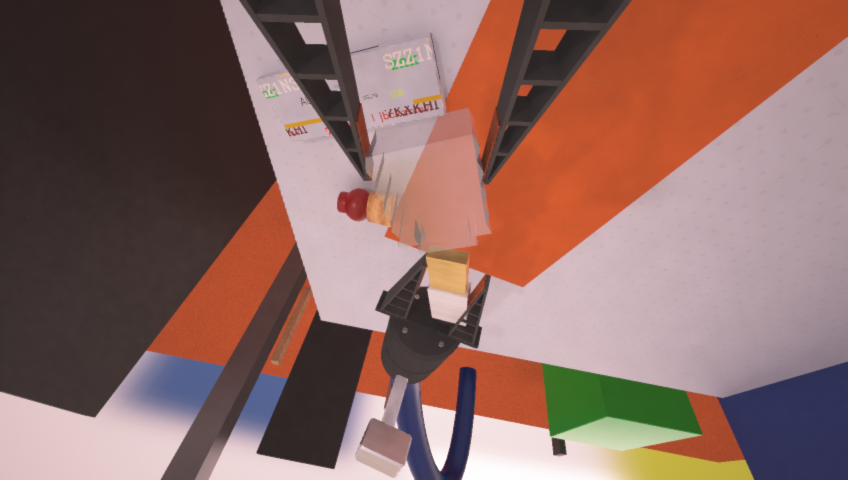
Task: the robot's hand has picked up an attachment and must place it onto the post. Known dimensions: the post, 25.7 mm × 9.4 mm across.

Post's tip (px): (447, 254)
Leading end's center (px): (448, 239)
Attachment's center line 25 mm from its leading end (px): (439, 206)
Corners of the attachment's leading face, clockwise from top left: (421, 234), (475, 225), (478, 245), (420, 254)
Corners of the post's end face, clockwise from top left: (430, 244), (469, 252), (466, 264), (425, 256)
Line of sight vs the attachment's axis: 48°
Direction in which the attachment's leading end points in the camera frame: [0.24, 0.71, 0.66]
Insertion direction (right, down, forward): [0.09, 0.62, 0.78]
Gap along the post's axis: 1.11 cm
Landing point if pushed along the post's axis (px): (448, 250)

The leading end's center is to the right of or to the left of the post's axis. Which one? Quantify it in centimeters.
0.08 cm right

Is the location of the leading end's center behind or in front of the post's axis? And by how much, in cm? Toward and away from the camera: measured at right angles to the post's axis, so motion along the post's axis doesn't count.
0.29 cm behind

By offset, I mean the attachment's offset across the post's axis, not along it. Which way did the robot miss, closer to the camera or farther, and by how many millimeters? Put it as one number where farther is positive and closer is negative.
+2.9 mm

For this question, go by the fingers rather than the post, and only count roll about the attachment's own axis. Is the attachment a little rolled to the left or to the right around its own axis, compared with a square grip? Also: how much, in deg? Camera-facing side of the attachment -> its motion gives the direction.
1° left

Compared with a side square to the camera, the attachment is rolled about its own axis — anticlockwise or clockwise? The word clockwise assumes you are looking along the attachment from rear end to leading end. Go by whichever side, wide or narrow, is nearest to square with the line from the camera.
Clockwise

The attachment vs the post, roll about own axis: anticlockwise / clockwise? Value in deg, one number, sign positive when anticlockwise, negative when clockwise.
17

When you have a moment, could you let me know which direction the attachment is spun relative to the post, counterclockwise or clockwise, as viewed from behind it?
Counterclockwise

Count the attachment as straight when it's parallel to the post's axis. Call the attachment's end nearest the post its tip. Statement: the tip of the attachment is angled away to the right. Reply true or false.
true

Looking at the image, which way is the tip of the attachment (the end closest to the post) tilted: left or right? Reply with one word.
right

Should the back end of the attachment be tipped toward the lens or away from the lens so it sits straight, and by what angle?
Toward the lens, 8°

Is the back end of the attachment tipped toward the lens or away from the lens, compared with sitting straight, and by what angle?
Away from the lens, 8°
